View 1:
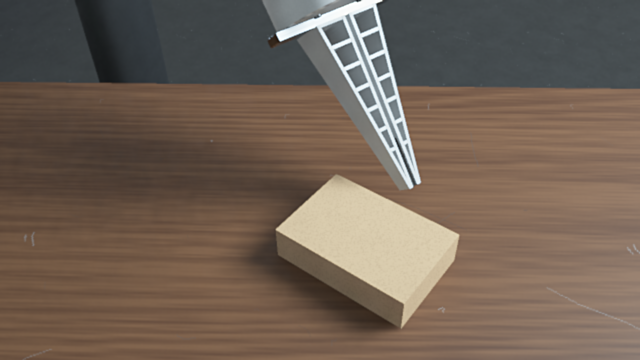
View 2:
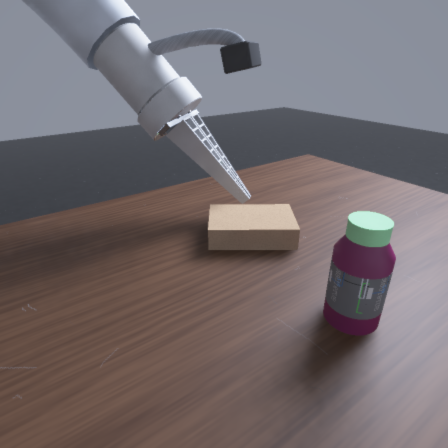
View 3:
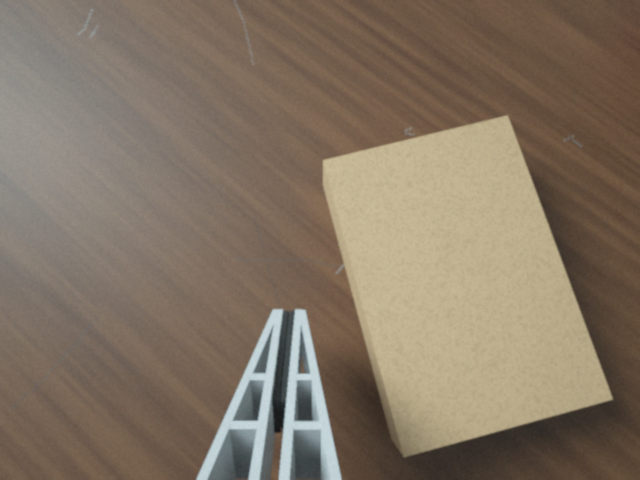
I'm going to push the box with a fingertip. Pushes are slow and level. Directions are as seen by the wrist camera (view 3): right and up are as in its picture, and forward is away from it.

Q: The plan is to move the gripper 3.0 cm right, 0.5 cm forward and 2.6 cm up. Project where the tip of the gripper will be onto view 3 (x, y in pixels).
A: (384, 240)

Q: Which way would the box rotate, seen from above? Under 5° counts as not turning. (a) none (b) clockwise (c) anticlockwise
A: b

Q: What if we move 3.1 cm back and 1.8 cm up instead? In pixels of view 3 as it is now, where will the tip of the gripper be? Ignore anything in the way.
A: (281, 274)
